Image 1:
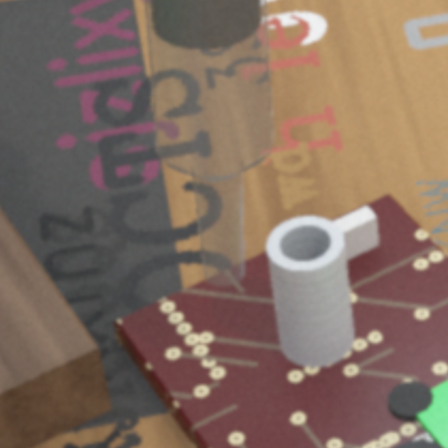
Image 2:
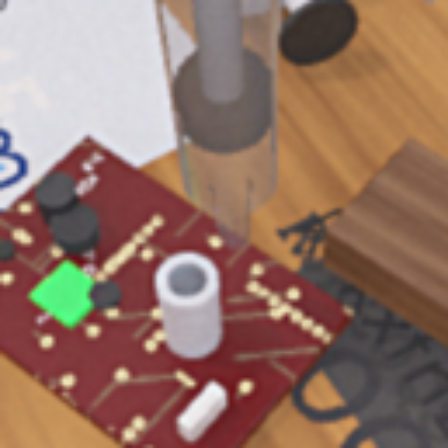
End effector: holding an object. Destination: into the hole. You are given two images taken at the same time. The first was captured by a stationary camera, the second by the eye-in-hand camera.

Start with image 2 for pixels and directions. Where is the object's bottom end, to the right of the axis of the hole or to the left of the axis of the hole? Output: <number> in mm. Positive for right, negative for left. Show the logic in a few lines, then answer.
Lower end at [234, 234], hole at [186, 279]
Gap along the axis ≈ 0.4 mm
Pushed straight in, it lands at [234, 235]
Its miss has a component of 51.1 px right
Scale that way ≈ 6.92 px/mm
Offset = 51.1 / 6.92 = 7.4 mm
=> 7.4

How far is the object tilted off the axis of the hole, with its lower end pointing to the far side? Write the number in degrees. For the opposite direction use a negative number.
8

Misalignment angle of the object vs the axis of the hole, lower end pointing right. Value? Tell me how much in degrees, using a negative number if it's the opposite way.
1

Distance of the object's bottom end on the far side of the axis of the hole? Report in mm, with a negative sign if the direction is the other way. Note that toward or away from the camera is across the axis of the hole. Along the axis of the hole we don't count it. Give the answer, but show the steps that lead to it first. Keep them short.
Image 2: lower end at [234, 234], hole at [186, 279]
Image 1: lower end at [224, 274], hole at [305, 243]
Let g be the gap along the axis, d the offset away from image 2's camera, and s the offset to the right in image 2
s ≈ 7.4 mm
In image 2 it looks 5.8 mm out along the axis: 0.52 g + 0.85 d - 0.04 s = 5.8
In image 1 it looks -2.2 mm out along the axis: 0.73 g - 0.64 d + 0.26 s = -2.2
Solving: g = 0.4 mm, d = 6.9 mm
=> 6.9
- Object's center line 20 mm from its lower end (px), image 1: [214, 124]
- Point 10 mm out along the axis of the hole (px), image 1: [296, 177]
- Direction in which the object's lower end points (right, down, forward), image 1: [0.00, 0.86, 0.51]
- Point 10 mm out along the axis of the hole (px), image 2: [182, 241]
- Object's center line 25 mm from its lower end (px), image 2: [227, 146]
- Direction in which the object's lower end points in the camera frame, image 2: [0.01, 0.38, 0.93]
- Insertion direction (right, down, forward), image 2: [0.00, 0.50, 0.87]
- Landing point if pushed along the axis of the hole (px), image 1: [224, 276]

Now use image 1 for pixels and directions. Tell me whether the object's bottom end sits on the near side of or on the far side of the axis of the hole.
Near side

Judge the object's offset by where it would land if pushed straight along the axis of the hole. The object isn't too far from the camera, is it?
No, it isn't.

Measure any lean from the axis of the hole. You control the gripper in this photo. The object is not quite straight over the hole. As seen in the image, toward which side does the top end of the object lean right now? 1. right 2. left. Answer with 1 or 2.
1

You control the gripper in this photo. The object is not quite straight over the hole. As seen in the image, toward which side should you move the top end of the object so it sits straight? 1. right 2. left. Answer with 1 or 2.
2

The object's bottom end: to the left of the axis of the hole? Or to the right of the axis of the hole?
Left

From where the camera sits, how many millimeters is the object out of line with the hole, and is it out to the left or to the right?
9.5 mm, to the left
